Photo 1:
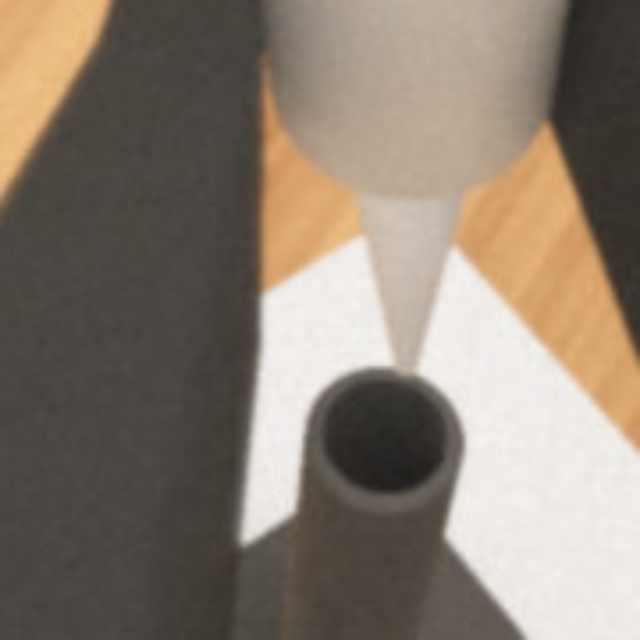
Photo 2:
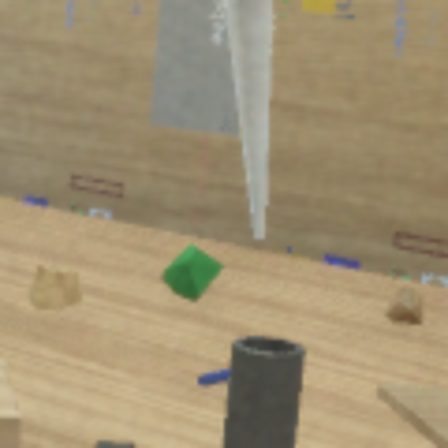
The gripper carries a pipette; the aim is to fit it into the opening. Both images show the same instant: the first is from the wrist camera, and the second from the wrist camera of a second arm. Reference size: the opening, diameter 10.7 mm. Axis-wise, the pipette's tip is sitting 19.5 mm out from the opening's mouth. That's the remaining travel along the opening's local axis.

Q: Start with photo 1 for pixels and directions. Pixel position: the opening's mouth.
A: [384, 436]

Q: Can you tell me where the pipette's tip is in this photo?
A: [406, 363]

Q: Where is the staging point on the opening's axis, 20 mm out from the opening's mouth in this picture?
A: [405, 318]

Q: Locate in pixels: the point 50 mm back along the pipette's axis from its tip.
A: [411, 57]

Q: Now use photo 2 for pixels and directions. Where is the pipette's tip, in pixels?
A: [259, 239]

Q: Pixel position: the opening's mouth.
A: [269, 344]

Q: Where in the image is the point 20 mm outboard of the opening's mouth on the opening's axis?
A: [279, 238]

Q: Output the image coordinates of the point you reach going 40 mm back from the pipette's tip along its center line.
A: [249, 18]

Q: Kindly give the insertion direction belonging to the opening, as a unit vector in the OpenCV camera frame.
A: [-0.10, 0.98, 0.16]

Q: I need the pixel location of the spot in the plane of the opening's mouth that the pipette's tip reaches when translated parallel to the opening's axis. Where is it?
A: [249, 342]

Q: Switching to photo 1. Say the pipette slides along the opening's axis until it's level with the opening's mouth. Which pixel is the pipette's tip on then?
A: [385, 475]

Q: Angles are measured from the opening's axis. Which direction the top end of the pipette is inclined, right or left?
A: It is inclined to the left.

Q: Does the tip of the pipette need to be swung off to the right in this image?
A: No.

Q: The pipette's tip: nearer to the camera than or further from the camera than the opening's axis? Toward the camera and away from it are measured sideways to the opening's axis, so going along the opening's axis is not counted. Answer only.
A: nearer

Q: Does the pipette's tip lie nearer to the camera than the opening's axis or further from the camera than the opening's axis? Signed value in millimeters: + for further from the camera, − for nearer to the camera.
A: -4

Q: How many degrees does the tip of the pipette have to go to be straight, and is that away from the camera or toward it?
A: 9°, toward the camera

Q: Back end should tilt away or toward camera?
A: away

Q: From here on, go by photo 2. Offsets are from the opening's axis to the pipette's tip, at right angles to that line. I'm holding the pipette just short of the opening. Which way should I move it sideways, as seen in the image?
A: Right.

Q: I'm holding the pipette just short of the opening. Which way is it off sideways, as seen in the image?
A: Left.
